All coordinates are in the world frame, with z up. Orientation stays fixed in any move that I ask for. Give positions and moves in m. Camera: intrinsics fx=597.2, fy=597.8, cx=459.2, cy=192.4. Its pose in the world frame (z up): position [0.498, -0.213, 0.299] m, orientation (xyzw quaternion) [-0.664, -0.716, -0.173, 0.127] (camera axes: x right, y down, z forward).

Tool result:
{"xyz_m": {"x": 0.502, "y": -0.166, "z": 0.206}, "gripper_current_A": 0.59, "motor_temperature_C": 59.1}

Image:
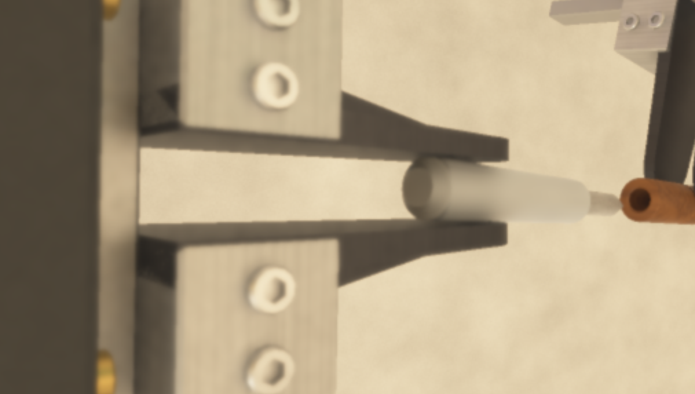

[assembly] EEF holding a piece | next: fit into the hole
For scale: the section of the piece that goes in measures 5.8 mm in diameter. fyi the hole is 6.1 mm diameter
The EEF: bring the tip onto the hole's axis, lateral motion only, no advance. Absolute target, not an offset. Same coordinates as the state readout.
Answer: {"x": 0.500, "y": -0.164, "z": 0.210}
